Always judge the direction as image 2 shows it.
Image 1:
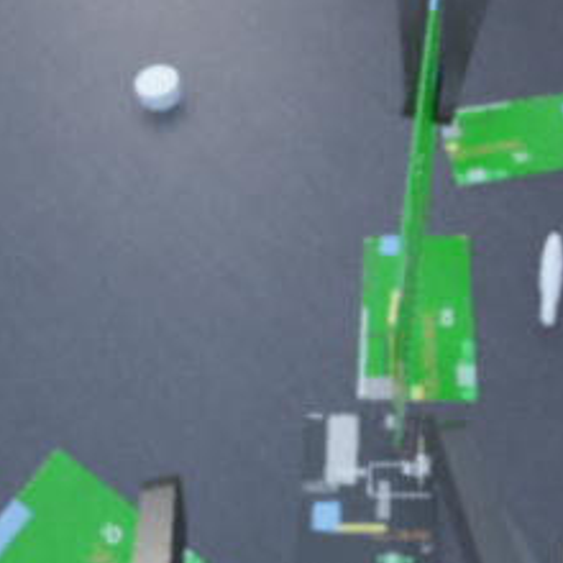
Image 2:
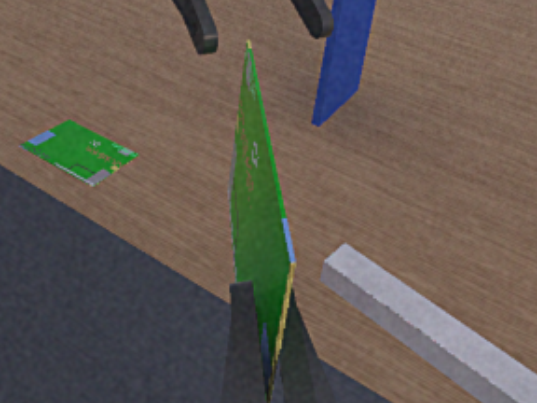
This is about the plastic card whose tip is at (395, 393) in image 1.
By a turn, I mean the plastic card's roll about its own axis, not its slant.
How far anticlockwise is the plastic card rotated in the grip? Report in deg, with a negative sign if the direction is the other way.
-13
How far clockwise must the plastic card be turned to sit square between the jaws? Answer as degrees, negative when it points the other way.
-13
